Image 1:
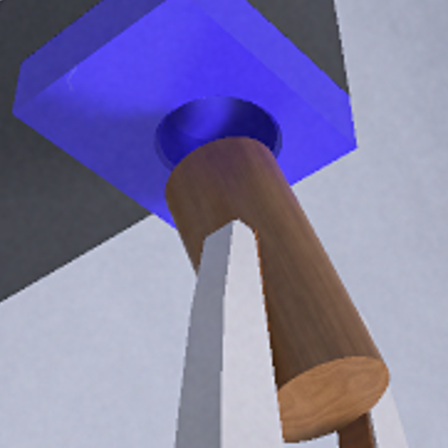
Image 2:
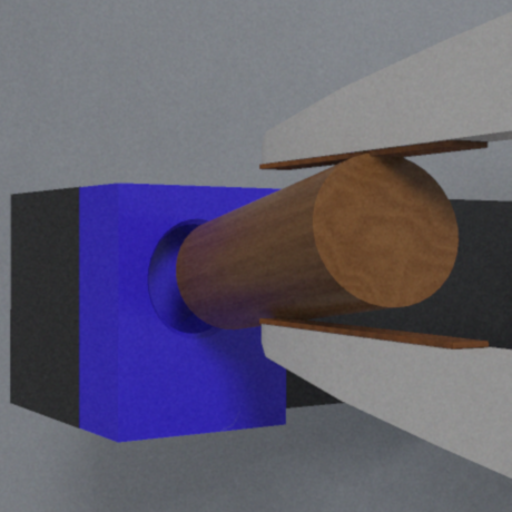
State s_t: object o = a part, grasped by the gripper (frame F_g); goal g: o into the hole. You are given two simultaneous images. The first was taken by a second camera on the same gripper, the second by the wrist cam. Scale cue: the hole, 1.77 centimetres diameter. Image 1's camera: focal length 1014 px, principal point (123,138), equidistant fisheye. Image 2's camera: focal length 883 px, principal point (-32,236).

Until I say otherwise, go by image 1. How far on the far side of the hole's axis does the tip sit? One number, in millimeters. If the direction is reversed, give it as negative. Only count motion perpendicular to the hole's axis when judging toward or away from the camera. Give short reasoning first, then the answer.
Image 1: tip at (221,182), hole at (218,142)
Image 2: tip at (229,273), hole at (197,278)
Let g be the gap along the axis, d the offset away from image 1's camera, and s the offset to the right in image 1
s ≈ 0.3 mm
In image 1 it looks 5.8 mm out along the axis: 0.72 g + 0.7 d = 5.8
In image 2 it looks -1.1 mm across the axis (down is positive): -0.8 d - 0.6 s = -1.1
Solving: g = 6.9 mm, d = 1.2 mm
Answer: 1.2
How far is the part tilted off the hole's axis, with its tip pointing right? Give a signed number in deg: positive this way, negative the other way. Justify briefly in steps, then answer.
Tip at (221,182)
30 mm back along its center line: (295,339)
If it were straight, that would be at (223,357)
The difference has a component of 72.6 px right
At about 7.86 px/mm, that's 72.6 / 7.86 = 9.2 mm
Its rear end leans asin(9.2 / 30) = 18° that way, so its tip points left
Answer: -18
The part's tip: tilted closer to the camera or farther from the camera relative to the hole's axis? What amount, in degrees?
Farther, 3°
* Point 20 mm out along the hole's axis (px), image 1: (220,247)
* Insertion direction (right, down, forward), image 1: [0.05, -0.71, 0.70]
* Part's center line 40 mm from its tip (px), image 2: (386,229)
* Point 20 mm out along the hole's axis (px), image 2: (289,284)
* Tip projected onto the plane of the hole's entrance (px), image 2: (199,272)
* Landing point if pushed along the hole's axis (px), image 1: (220,148)
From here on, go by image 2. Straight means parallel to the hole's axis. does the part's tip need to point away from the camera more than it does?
no
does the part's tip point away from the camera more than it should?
yes
